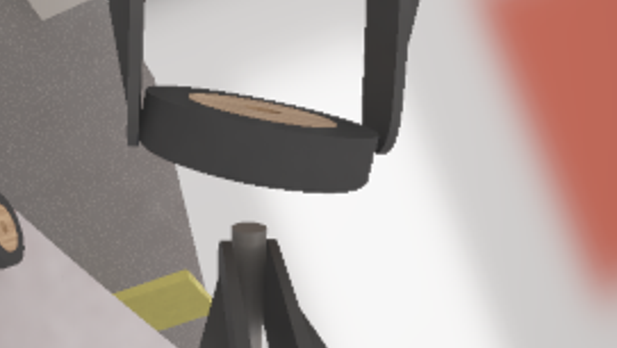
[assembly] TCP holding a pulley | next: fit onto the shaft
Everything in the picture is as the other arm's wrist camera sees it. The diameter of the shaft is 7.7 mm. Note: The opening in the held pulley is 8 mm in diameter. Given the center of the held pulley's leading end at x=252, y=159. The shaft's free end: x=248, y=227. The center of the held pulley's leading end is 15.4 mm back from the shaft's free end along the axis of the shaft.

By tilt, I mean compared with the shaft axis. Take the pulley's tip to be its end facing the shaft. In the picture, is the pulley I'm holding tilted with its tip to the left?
Yes

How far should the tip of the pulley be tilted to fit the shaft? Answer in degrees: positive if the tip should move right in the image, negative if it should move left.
+10°
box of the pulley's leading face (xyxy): [137, 131, 366, 195]

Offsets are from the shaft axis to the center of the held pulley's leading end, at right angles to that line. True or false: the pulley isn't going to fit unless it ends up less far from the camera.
False

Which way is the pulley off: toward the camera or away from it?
Toward the camera, 2.9 mm.
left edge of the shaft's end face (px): x=230, y=227
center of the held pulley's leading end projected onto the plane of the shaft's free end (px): x=250, y=231
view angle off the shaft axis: 71°
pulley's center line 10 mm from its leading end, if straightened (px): x=253, y=110
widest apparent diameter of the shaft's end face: 36 px
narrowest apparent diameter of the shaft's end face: 12 px
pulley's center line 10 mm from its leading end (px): x=262, y=111
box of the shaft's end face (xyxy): [230, 221, 267, 233]
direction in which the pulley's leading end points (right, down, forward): [-0.17, 0.98, 0.13]
